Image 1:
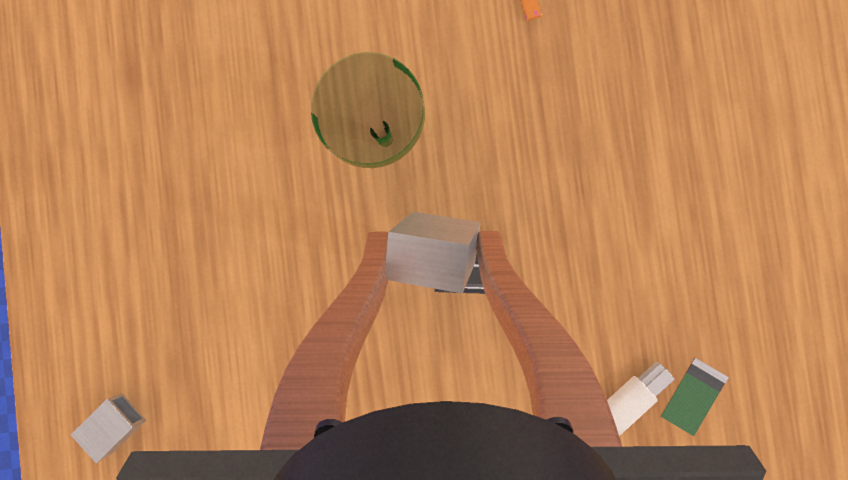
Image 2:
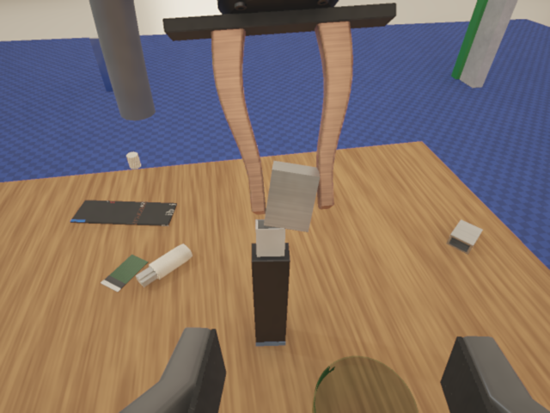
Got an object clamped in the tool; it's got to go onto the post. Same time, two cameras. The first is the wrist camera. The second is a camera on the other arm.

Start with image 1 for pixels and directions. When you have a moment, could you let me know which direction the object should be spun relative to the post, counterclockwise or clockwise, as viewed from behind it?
Counterclockwise

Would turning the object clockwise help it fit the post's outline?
No.
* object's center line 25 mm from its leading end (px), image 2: [294, 178]
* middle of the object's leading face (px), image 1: [444, 237]
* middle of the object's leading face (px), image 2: [286, 222]

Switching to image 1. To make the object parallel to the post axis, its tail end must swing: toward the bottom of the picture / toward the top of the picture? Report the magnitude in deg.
up, 16°

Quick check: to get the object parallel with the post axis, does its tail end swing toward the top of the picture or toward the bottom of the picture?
up
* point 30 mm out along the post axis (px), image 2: [270, 182]

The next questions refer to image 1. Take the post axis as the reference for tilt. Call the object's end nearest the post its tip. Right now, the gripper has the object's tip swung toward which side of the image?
Right

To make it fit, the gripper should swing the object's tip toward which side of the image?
Left
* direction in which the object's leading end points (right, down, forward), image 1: [0.20, -0.23, 0.95]
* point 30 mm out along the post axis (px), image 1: [468, 280]
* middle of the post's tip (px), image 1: [465, 276]
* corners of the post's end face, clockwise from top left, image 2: [255, 219], [284, 218], [285, 228], [255, 229]

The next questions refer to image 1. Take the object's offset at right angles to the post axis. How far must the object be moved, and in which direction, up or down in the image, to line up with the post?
13.5 mm down

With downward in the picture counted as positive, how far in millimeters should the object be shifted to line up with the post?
+13.5 mm
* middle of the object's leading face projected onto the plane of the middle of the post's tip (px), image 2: [285, 240]

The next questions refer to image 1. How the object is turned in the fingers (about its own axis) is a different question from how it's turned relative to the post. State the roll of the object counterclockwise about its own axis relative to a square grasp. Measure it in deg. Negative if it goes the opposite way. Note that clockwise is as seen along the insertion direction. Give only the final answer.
-7
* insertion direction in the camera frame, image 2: [-0.01, 0.75, 0.66]

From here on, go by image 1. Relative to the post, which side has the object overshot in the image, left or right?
Left

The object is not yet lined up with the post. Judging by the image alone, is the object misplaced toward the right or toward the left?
Toward the left
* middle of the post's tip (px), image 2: [270, 224]
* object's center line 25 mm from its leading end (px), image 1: [429, 257]
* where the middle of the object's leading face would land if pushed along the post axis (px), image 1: [444, 238]

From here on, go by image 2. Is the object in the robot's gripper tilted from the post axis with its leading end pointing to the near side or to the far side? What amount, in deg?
near side, 17°

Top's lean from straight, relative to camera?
17° away from the camera.
